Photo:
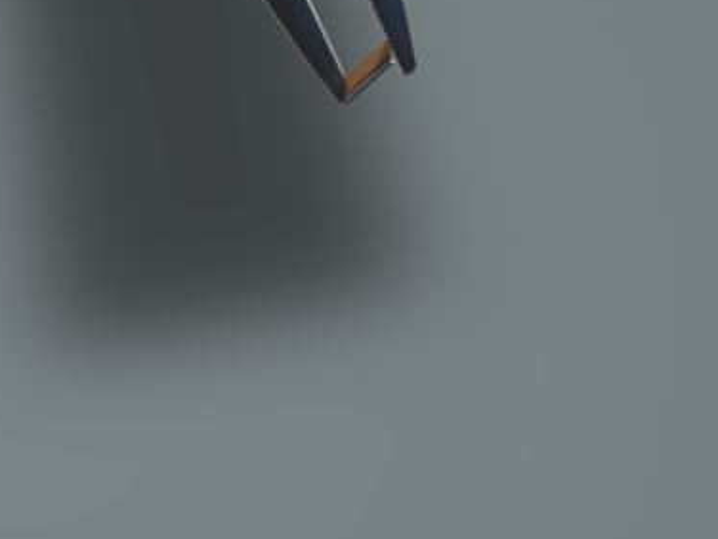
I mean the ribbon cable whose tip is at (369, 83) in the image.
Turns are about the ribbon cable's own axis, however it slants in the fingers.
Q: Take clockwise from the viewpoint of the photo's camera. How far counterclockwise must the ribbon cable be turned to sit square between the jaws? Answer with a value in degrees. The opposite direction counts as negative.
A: -18
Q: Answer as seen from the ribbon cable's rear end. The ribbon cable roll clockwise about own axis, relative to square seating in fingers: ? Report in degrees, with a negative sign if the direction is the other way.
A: 18
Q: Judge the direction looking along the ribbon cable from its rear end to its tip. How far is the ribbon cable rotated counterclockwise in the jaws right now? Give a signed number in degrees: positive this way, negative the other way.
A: -18
